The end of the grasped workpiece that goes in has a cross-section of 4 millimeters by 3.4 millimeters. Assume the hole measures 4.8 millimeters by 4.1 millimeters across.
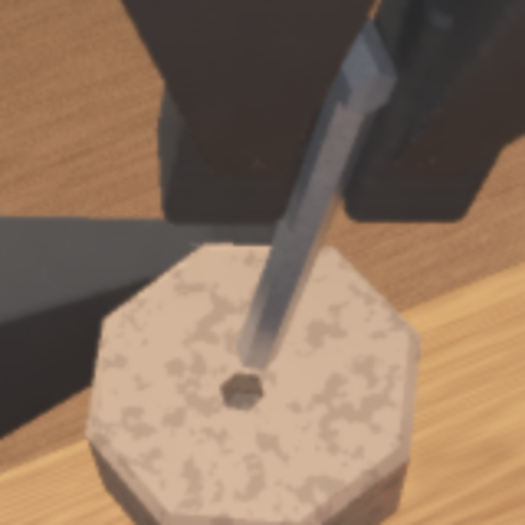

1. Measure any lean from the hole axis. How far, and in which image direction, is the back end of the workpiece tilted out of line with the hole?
12° to the right

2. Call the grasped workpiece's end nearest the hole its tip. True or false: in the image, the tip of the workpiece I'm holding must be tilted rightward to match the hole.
True

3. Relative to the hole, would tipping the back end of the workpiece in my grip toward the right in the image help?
No

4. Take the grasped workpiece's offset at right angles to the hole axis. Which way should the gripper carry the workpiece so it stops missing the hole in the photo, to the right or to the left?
It should carry it to the left.

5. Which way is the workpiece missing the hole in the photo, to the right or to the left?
It's missing it to the right.

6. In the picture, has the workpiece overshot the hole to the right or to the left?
It has overshot to the right.

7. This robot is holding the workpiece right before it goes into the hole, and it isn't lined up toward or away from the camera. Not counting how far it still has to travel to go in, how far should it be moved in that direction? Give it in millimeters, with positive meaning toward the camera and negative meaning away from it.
-1.1 mm

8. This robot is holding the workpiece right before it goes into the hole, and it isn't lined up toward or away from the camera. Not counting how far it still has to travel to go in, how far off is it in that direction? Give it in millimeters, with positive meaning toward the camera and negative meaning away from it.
+1.1 mm

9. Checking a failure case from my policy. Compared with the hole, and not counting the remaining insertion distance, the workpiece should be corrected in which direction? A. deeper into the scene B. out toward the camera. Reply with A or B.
A

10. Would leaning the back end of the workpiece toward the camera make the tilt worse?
No

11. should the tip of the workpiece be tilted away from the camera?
yes
